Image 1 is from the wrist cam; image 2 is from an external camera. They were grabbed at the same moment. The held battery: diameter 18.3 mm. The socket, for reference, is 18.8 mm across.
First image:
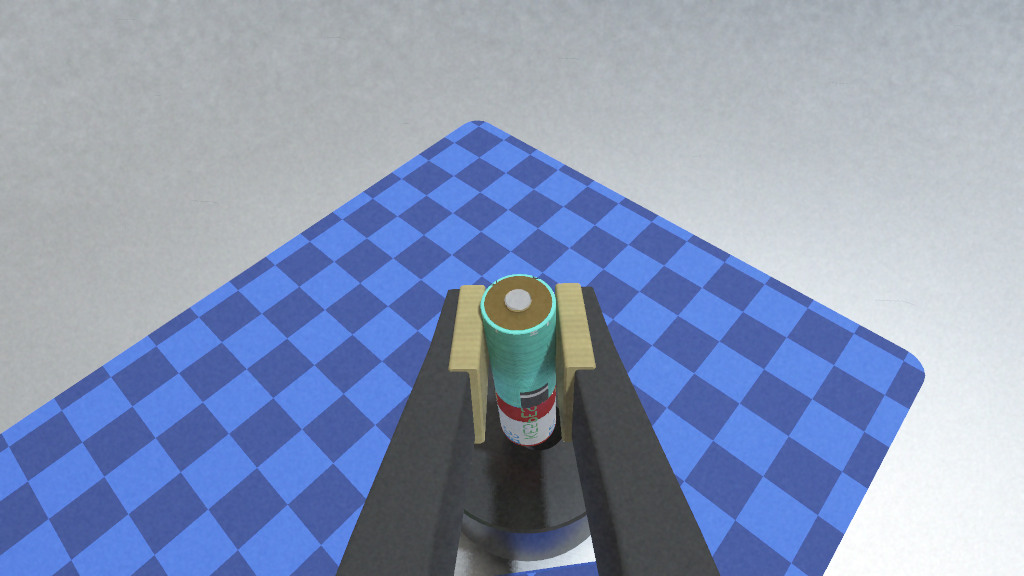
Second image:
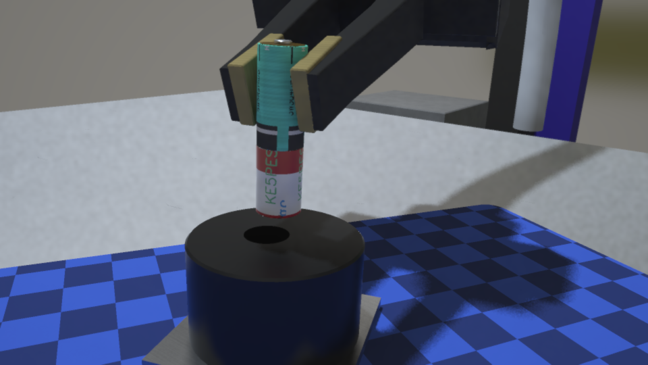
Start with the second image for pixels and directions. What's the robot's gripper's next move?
Move the held battery 5 mm to the left and 1 mm toward the viewer. Then push it straight in.
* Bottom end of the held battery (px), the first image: [528, 420]
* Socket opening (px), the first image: [538, 424]
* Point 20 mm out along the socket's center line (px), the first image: [539, 398]
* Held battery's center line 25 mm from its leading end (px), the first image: [525, 383]
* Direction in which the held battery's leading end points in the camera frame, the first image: [0.06, 0.63, 0.78]
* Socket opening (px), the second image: [266, 234]
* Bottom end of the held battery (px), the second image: [278, 210]
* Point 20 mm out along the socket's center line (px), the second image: [266, 187]
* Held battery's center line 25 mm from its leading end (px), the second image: [280, 150]
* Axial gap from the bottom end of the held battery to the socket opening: 10 mm
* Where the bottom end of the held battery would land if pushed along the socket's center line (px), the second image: [278, 233]
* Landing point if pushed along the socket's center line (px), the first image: [528, 432]
